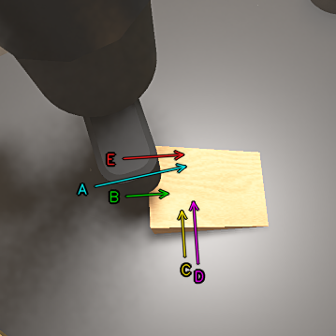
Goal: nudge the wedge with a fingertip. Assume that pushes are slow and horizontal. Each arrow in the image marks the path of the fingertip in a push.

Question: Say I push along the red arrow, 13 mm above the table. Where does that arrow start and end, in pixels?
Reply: From (123, 158) to (182, 154)

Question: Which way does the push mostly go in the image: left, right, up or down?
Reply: right

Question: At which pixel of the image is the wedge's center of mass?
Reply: (192, 190)

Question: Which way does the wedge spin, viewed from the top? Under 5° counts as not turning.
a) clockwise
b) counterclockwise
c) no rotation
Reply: a
